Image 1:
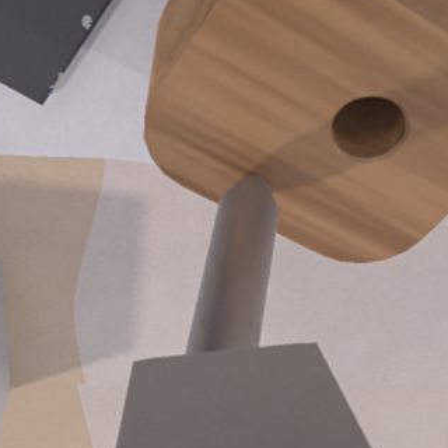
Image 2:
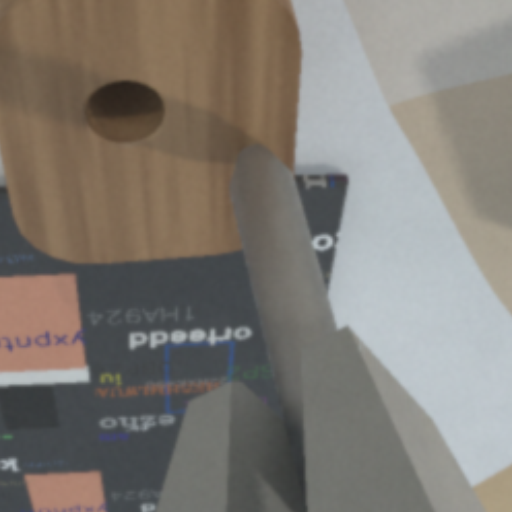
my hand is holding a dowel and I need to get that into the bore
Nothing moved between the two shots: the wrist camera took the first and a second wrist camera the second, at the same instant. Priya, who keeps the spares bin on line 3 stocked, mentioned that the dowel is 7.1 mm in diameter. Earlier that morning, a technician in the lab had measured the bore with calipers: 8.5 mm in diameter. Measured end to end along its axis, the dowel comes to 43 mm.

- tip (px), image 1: (252, 187)
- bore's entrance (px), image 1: (368, 130)
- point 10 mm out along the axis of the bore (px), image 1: (378, 184)
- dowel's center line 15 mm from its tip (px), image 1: (236, 274)
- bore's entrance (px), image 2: (125, 114)
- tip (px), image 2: (254, 156)
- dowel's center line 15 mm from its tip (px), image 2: (281, 261)
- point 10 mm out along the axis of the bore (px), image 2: (126, 177)
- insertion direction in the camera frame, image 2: [-0.17, -0.73, 0.66]
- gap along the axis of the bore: 0.0004 m
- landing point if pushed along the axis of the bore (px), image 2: (253, 153)
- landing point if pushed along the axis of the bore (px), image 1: (252, 185)

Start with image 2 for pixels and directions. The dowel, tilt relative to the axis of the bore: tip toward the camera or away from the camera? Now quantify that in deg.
5.8° toward

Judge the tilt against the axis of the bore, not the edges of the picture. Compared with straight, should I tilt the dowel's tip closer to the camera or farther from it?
Farther from the camera.

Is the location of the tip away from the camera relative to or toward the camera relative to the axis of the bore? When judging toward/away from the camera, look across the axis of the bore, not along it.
away

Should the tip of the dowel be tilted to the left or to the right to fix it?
The tip should be tilted to the right.

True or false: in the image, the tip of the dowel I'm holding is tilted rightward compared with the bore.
False

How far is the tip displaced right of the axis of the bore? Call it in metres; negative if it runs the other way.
0.0135

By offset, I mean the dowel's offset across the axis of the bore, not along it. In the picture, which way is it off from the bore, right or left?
right

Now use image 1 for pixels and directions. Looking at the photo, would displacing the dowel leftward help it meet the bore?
No

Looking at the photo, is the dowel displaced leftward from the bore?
Yes
